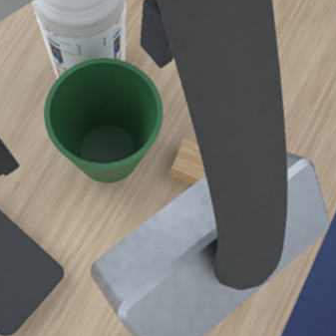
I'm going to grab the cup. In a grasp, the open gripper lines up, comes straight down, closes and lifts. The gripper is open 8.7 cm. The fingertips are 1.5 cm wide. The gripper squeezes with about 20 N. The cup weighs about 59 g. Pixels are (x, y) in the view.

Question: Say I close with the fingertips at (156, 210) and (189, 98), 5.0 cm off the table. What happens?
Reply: The fingers miss it, and close on air.
